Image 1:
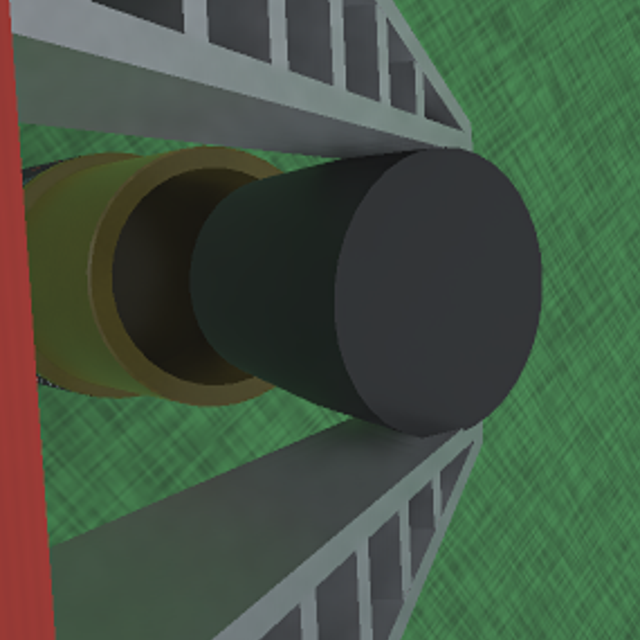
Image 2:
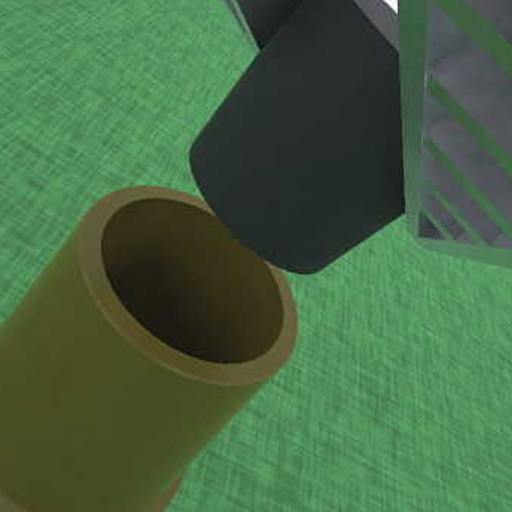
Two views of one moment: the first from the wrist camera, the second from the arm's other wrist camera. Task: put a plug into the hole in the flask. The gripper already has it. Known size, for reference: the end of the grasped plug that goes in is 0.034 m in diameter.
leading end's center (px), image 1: [279, 277]
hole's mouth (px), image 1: [221, 276]
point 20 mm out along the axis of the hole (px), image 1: [285, 277]
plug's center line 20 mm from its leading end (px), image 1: [368, 285]
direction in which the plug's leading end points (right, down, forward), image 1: [-0.76, -0.07, 0.65]
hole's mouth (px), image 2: [199, 274]
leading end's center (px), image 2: [262, 201]
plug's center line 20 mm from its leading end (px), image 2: [348, 118]
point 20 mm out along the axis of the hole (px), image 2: [269, 192]
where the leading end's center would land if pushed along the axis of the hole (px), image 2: [200, 273]
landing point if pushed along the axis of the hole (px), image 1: [223, 276]
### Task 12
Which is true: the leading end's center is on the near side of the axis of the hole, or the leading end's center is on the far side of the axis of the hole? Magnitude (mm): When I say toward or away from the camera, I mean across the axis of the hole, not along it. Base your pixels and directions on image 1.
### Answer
0 mm
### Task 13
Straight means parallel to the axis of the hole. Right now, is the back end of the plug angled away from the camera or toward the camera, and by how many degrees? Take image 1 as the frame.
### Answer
Away from the camera, 6 degrees
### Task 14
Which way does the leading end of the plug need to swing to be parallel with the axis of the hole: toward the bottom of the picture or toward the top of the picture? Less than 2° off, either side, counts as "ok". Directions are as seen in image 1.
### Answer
down
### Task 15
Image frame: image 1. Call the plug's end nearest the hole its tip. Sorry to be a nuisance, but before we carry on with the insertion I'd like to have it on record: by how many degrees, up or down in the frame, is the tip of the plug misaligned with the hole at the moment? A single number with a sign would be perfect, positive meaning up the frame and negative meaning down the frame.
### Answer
+3°
